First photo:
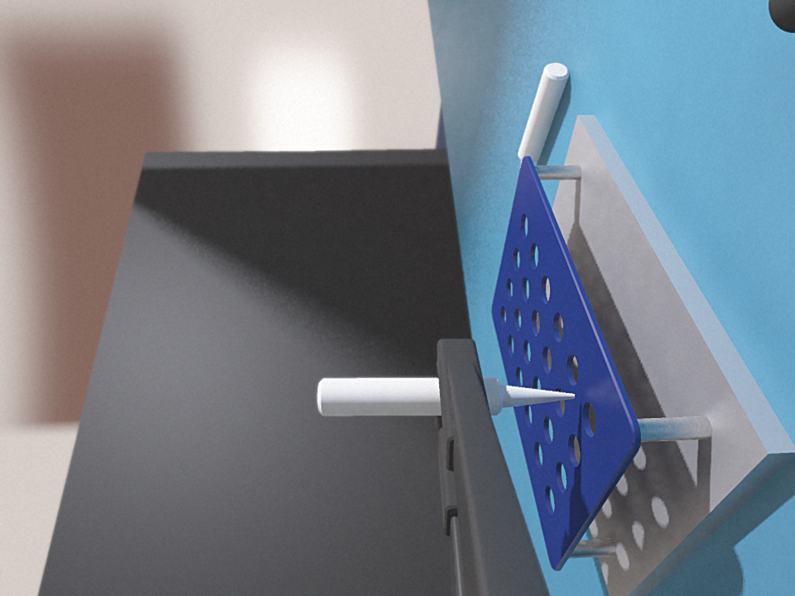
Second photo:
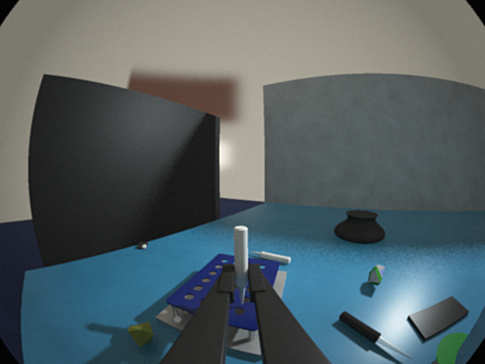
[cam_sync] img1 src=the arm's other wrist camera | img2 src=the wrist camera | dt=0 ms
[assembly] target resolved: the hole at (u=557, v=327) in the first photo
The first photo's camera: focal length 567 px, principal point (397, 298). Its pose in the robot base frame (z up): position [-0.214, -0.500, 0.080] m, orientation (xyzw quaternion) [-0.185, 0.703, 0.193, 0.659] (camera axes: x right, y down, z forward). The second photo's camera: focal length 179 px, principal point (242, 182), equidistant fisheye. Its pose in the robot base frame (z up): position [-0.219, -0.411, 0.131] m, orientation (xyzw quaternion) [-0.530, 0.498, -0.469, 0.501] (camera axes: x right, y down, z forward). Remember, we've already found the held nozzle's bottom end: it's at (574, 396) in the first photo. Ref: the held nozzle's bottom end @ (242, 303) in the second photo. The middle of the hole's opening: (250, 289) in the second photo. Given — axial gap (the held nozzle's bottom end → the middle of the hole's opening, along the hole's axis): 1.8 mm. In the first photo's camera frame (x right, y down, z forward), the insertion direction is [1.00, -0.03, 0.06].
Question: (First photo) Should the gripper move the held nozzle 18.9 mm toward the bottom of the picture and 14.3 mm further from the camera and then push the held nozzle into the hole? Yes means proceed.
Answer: No. That move goes the wrong way. Tilt the held nozzle's tail end 4° nearer to the camera, pivoting on its tip. Move the held nozzle 18.9 mm toward the top of the picture and 14.3 mm further from the camera. Then guide it straight in.
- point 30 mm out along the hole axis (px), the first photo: (454, 330)
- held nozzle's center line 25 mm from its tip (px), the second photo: (241, 278)
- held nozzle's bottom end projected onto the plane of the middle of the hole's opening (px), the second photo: (242, 305)
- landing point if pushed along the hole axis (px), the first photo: (581, 396)
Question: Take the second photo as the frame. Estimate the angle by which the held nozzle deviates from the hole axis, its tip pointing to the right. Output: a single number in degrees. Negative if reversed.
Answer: 1
